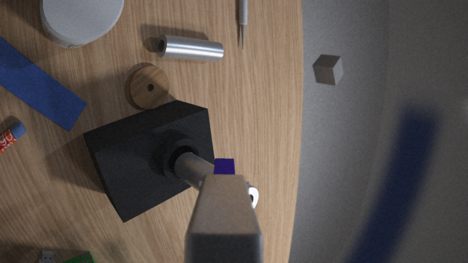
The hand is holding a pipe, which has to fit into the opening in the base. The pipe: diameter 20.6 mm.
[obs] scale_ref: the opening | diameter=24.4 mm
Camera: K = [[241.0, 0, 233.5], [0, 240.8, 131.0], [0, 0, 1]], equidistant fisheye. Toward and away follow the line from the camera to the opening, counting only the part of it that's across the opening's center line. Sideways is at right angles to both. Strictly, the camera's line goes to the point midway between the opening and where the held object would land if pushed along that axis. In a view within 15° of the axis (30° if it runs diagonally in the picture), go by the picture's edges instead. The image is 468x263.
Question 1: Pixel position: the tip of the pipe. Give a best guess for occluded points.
(186, 165)

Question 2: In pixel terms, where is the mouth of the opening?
(184, 161)

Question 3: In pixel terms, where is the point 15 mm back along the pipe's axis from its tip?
(197, 172)

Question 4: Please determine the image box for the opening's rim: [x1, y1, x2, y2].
[170, 146, 197, 176]

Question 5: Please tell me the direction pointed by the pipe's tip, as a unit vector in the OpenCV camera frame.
[-0.69, -0.25, 0.68]

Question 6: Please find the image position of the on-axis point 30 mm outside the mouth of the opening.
(208, 176)

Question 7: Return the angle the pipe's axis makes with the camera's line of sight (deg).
40.1

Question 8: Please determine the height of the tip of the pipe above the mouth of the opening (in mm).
4.1

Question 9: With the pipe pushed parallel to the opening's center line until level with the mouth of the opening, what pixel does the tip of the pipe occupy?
(183, 163)

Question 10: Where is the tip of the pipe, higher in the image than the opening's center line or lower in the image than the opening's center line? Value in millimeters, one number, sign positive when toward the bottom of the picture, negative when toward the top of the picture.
+1.6

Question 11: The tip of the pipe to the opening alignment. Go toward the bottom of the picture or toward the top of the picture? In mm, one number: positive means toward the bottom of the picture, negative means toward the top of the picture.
-1.6

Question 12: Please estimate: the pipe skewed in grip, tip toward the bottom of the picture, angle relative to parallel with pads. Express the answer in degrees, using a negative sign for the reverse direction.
0.0
